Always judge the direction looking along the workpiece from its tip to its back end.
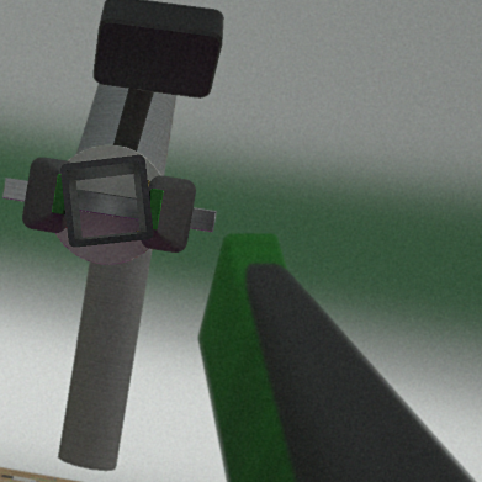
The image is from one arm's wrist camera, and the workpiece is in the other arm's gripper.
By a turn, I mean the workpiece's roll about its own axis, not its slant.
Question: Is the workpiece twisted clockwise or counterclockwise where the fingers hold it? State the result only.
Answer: Counterclockwise
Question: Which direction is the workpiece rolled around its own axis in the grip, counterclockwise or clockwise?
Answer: Counterclockwise
